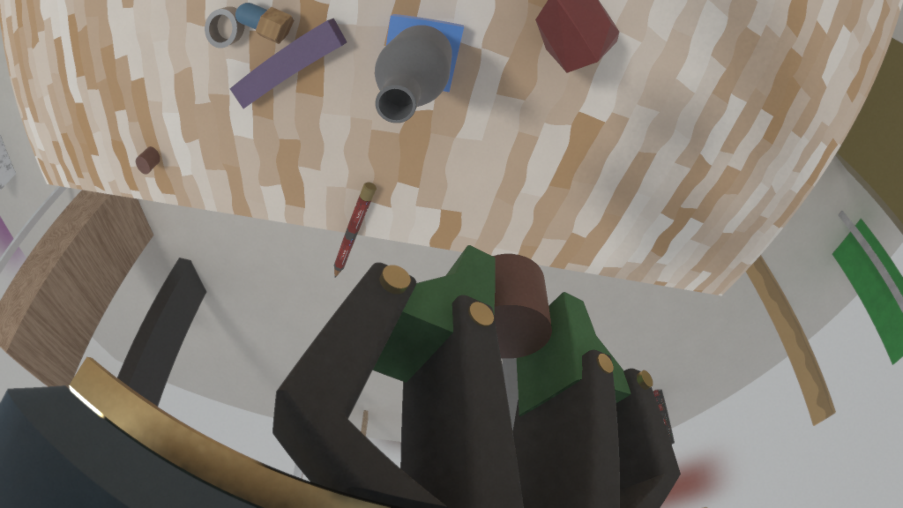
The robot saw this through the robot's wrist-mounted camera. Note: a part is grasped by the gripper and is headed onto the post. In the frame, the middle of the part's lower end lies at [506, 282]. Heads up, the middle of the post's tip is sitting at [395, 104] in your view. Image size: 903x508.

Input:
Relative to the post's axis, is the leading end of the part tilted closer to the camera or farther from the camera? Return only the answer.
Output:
Farther
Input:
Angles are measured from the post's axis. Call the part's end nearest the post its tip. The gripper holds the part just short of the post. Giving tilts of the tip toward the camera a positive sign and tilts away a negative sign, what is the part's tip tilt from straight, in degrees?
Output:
-7°
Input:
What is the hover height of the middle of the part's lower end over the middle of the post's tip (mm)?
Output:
59.1 mm
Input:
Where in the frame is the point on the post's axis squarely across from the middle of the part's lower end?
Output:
[351, 205]
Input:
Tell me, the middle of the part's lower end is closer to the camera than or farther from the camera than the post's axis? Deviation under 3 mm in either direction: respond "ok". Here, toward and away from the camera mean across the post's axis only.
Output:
Farther
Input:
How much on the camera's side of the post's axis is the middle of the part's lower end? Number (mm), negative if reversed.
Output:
-21.3
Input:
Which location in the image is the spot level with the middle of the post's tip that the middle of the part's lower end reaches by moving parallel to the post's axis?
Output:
[492, 163]
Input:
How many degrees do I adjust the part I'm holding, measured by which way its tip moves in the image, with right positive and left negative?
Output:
-5°
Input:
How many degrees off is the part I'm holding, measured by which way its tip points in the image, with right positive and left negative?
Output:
5°
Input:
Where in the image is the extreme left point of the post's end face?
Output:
[375, 104]
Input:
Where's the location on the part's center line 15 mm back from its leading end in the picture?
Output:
[508, 327]
